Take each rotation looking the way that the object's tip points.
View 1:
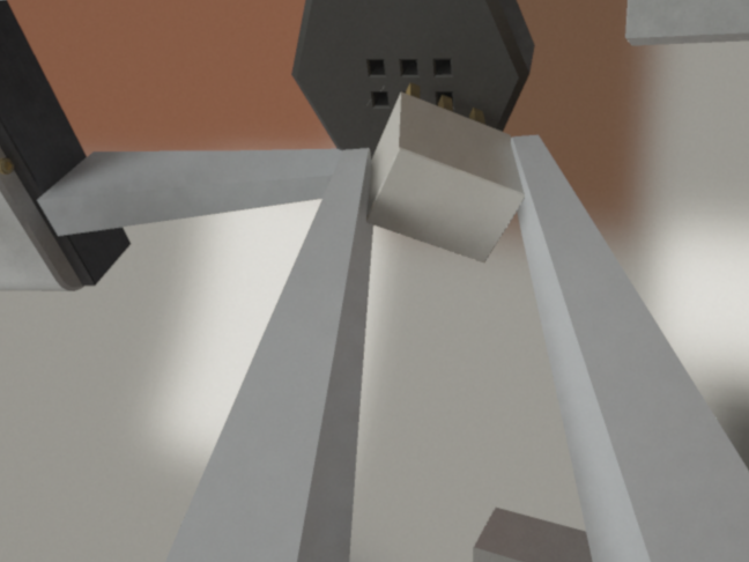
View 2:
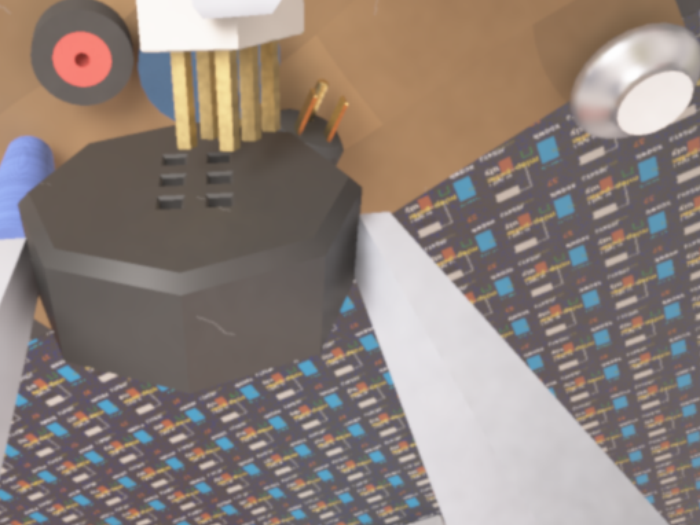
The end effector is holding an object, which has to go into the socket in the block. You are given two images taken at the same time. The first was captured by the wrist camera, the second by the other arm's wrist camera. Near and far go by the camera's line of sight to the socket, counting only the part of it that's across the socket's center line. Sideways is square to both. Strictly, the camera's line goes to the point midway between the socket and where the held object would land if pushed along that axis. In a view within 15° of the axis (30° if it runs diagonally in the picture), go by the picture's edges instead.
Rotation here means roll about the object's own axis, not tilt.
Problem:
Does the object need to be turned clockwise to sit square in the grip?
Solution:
no
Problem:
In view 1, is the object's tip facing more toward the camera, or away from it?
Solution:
away
